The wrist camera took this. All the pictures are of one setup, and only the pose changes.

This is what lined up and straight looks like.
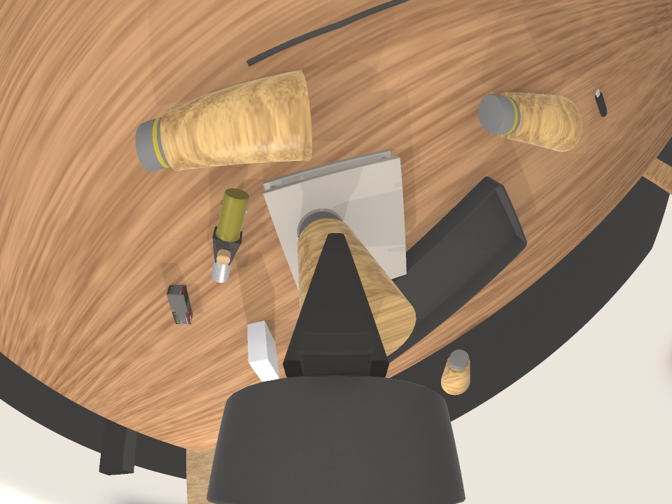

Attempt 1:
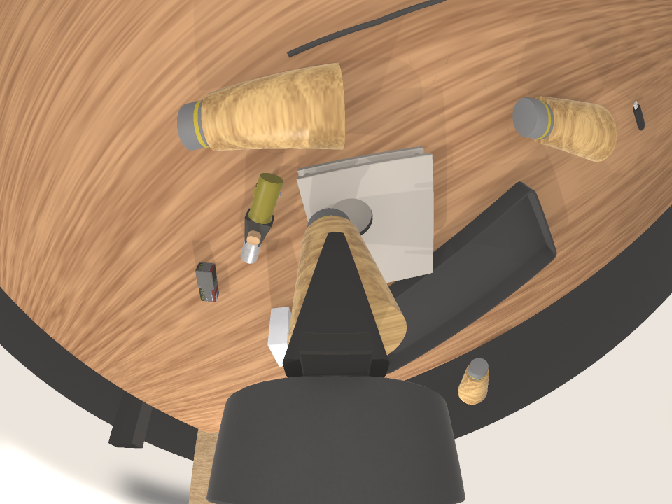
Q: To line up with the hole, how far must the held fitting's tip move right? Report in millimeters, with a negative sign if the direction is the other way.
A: 15.1
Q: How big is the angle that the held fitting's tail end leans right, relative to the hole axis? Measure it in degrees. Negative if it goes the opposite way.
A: 1
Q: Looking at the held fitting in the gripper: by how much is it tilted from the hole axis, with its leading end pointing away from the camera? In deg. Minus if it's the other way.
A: -2
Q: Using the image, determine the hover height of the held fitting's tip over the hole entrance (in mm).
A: 5.5

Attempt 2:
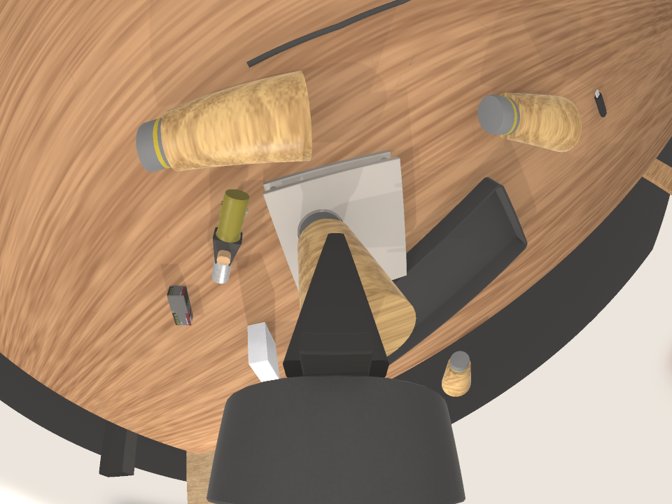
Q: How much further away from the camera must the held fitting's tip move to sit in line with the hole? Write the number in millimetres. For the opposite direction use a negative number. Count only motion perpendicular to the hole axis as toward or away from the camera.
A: 0.1
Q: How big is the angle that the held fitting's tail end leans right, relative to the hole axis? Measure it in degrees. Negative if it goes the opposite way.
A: 0
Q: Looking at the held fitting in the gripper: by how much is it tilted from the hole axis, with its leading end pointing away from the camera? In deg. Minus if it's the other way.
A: 0
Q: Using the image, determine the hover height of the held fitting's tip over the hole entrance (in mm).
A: 0.2

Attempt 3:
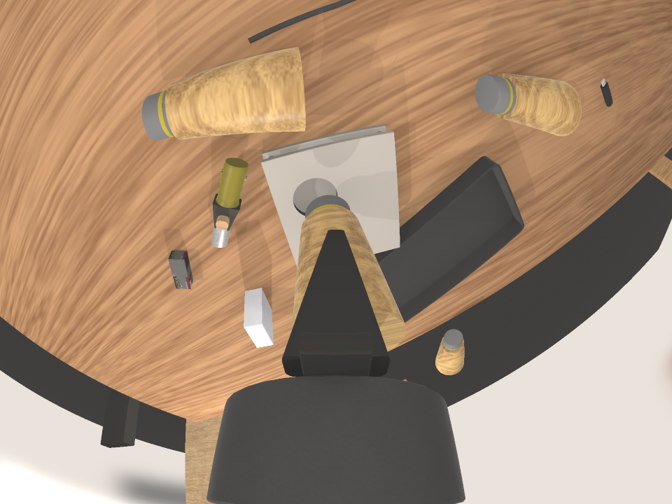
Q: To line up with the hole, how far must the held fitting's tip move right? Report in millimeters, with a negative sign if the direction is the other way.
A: -5.2
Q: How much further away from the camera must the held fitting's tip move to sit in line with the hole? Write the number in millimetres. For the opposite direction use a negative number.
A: -1.4
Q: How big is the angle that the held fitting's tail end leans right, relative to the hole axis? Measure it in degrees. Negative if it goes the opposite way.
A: -5
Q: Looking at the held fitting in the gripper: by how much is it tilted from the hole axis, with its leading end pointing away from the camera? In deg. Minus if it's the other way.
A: -5
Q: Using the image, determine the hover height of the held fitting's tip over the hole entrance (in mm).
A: 19.7

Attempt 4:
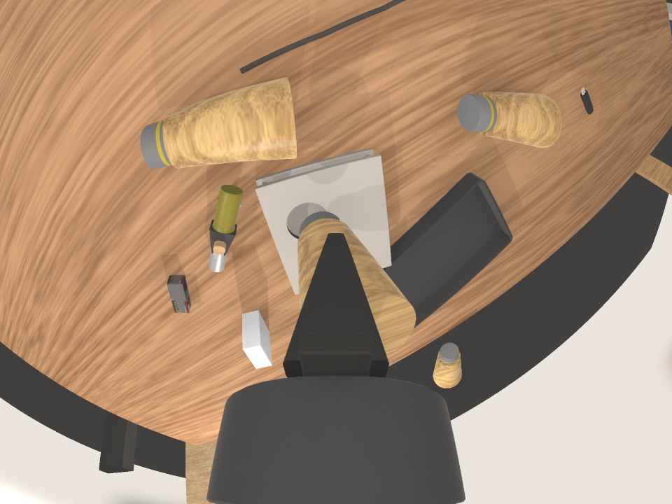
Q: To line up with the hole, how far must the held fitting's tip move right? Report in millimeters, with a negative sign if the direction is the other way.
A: -6.6
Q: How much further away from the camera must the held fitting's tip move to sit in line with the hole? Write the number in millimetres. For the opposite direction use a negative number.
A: 2.1
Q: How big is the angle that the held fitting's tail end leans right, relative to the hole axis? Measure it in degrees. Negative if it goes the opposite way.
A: 0
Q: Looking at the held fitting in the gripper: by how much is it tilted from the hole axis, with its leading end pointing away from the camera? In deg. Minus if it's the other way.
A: 0
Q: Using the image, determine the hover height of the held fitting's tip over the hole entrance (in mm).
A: 18.8

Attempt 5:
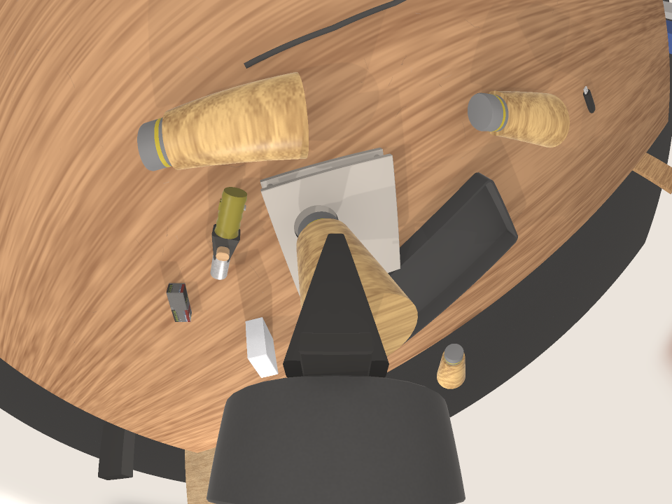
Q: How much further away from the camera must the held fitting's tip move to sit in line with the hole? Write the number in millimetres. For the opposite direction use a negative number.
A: 0.9
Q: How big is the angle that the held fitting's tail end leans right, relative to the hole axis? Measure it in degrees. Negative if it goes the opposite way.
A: 0
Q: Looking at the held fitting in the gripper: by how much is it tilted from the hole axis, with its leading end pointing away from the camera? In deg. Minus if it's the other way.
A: 0
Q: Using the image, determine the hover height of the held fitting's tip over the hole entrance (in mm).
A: 7.6

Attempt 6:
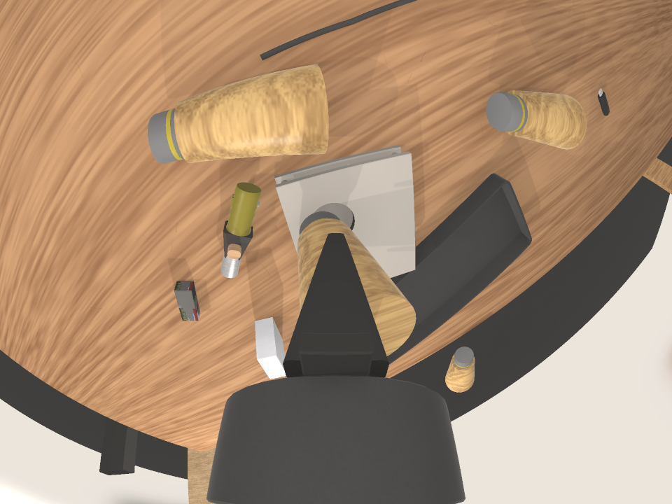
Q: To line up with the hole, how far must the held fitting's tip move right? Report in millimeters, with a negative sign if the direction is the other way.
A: 8.7
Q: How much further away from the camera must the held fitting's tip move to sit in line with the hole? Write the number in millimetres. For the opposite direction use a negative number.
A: -0.2
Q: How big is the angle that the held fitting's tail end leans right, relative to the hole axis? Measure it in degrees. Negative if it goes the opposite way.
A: 0
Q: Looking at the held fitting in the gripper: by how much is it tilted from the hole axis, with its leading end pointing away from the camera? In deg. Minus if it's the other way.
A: 0
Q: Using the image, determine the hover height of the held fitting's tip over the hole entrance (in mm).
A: 0.8
